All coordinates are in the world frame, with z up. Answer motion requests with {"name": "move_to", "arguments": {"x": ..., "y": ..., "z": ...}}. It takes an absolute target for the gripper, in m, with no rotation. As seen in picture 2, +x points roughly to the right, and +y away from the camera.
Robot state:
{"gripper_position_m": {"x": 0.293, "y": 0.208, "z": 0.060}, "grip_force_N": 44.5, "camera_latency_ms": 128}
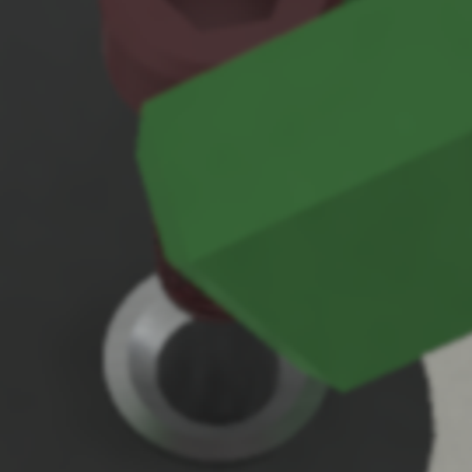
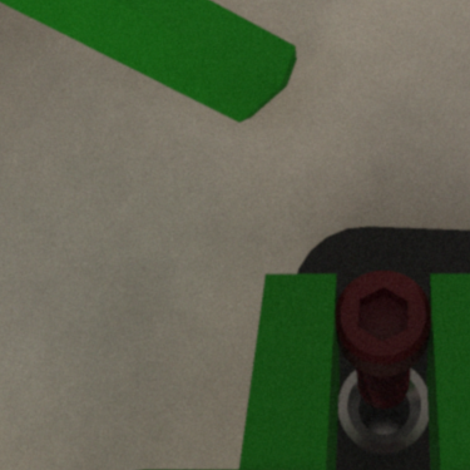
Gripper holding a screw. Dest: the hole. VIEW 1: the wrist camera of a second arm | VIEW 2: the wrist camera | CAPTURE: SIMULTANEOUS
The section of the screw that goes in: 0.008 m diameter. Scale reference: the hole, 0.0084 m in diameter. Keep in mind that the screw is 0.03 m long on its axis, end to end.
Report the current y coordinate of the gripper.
0.208

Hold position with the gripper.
{"name": "move_to", "arguments": {"x": 0.293, "y": 0.208, "z": 0.060}}
